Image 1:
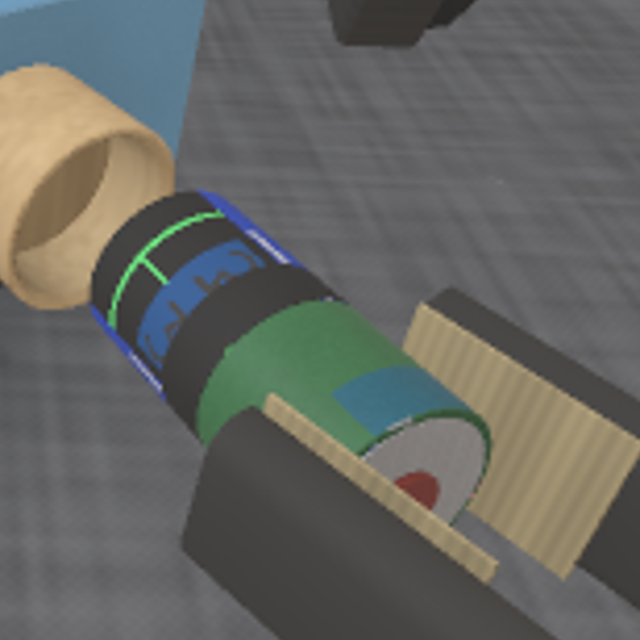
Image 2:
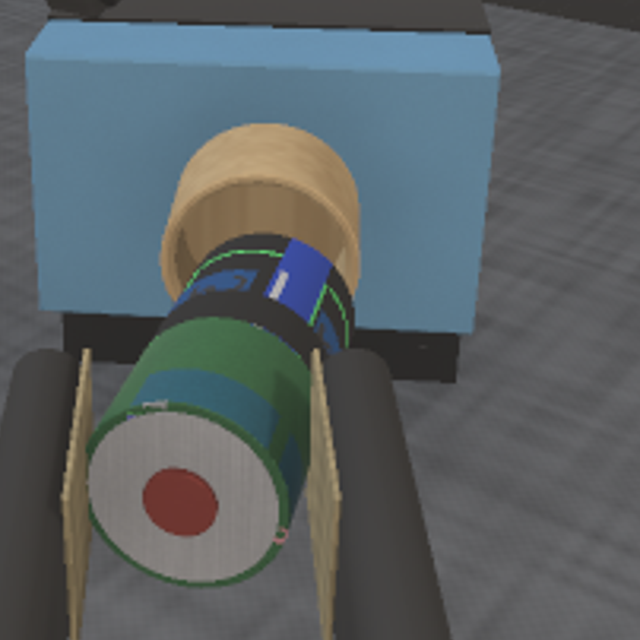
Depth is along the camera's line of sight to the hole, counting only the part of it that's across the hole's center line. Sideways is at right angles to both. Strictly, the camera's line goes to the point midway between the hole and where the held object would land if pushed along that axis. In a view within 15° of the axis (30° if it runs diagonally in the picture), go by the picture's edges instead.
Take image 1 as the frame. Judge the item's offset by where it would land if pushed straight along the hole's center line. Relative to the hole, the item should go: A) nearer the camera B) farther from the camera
A
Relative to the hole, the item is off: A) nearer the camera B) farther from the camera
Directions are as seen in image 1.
B
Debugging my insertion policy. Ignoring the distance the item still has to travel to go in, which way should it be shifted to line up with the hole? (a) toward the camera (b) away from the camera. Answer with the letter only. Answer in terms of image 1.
a
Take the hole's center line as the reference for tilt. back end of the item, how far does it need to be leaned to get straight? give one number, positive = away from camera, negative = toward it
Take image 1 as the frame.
+8°
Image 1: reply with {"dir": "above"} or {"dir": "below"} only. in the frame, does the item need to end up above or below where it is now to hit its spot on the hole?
{"dir": "below"}
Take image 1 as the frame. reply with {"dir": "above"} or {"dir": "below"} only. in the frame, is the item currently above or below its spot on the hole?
{"dir": "above"}
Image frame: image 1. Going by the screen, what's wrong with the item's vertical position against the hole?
It's high
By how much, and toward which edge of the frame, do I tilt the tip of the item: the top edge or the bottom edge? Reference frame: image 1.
4° toward the bottom edge
